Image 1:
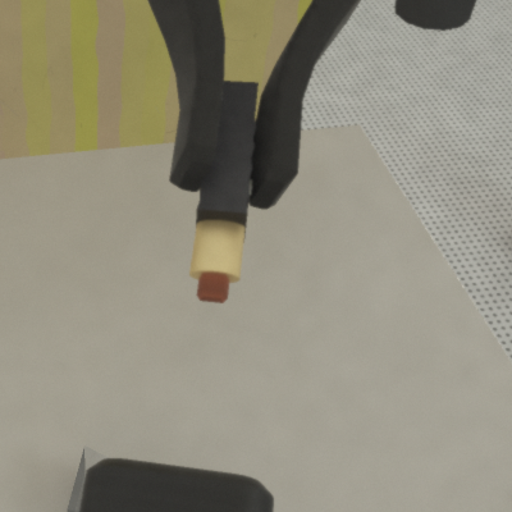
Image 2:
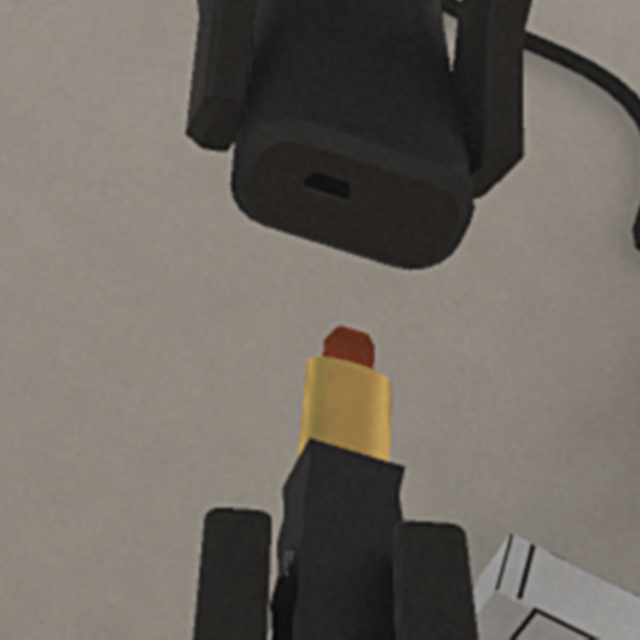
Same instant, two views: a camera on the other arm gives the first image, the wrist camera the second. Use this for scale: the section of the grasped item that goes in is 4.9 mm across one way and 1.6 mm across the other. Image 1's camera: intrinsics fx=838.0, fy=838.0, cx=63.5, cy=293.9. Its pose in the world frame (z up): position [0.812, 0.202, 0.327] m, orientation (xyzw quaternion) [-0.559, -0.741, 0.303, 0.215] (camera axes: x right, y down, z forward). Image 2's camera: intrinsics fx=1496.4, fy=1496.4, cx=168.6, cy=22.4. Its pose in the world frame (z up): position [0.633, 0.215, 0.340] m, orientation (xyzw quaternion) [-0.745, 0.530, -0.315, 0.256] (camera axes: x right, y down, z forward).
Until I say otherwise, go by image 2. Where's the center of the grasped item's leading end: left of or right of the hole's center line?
Right
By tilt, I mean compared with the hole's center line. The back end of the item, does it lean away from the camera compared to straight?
Yes
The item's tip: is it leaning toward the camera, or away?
toward
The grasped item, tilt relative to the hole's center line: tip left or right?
Right
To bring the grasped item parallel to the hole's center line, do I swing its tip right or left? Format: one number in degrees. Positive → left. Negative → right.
4
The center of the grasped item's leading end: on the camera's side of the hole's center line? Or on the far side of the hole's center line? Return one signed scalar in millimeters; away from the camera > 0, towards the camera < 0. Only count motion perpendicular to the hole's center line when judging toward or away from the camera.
-1.3
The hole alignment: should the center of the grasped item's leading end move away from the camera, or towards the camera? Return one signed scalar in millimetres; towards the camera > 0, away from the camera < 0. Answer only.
-1.3
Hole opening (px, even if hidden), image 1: (201, 477)
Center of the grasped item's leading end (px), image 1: (211, 299)
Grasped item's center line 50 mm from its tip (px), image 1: (236, 99)
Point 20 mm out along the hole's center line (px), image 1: (215, 350)
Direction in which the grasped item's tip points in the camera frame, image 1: [-0.20, 0.77, -0.61]
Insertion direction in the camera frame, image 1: [-0.18, 0.88, -0.44]
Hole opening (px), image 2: (328, 186)
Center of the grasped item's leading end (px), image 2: (352, 333)
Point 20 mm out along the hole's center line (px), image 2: (329, 295)
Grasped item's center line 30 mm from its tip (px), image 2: (332, 631)
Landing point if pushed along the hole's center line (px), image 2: (347, 176)
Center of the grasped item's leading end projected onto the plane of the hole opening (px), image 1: (191, 472)
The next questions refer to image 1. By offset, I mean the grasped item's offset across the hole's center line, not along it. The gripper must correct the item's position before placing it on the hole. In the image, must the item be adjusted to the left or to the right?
To the right
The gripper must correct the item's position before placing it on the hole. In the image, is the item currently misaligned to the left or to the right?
To the left
